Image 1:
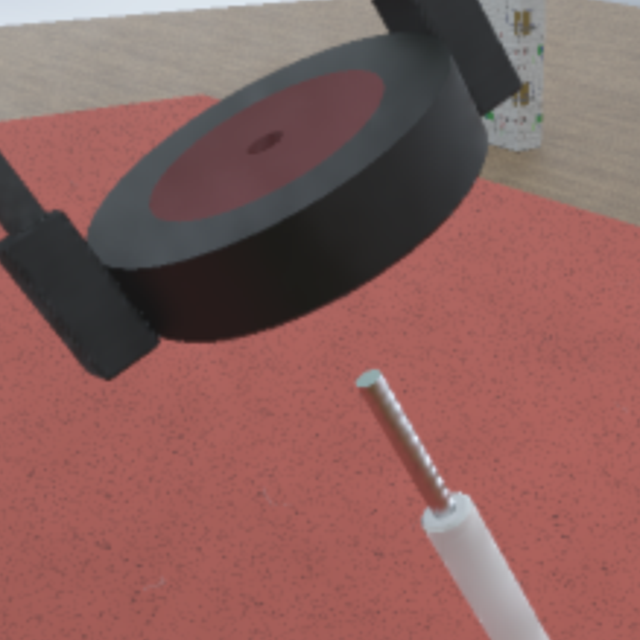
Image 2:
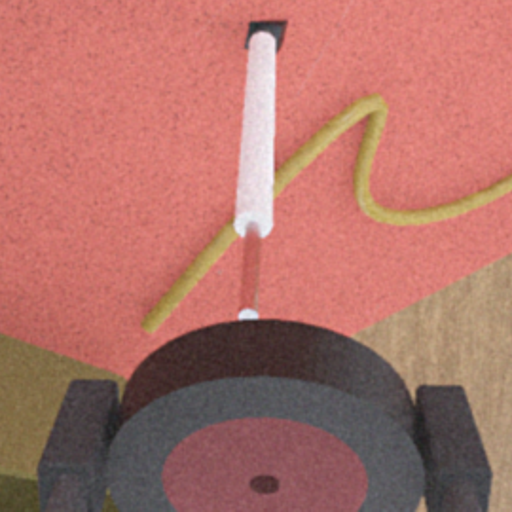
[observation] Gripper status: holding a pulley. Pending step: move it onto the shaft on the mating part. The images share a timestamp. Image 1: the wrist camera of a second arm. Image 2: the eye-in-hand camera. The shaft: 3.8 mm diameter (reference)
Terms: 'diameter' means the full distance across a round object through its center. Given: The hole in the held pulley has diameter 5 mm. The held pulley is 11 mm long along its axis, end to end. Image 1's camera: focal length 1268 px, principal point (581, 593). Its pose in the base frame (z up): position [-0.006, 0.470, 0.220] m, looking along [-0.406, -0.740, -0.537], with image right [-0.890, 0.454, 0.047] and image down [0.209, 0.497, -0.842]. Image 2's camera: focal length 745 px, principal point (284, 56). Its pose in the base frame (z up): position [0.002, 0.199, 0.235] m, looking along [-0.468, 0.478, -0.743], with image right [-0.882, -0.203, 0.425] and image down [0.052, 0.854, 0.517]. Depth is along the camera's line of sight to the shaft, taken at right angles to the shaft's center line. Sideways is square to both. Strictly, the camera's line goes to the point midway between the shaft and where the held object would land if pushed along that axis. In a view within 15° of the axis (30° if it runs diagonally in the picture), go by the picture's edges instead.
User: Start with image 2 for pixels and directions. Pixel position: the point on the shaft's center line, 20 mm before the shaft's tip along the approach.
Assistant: (243, 408)
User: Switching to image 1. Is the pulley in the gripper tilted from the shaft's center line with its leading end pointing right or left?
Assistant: Right
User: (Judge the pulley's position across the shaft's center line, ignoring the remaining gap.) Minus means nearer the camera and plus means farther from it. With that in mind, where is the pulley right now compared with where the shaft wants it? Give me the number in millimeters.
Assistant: +1.5 mm
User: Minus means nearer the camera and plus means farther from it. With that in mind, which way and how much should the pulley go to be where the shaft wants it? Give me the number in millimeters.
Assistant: -1.5 mm
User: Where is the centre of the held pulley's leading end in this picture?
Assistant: (312, 221)
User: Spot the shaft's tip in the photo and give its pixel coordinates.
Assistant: (368, 378)
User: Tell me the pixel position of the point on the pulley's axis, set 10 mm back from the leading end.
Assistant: (270, 151)
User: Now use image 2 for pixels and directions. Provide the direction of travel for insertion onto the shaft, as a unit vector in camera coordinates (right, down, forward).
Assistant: [0.00, -0.49, 0.87]
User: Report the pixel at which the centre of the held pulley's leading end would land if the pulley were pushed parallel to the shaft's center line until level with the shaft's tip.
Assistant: (269, 315)
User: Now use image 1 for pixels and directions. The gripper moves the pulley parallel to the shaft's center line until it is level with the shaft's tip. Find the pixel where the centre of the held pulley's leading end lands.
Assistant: (390, 360)
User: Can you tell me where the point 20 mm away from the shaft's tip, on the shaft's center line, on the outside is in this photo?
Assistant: (296, 255)
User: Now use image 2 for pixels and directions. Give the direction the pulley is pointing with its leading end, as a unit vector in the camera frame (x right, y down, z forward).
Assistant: [0.02, -0.47, 0.88]
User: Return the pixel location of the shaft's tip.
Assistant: (248, 316)
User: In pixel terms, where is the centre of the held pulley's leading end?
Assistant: (267, 419)
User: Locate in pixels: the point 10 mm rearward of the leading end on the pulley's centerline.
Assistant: (265, 476)
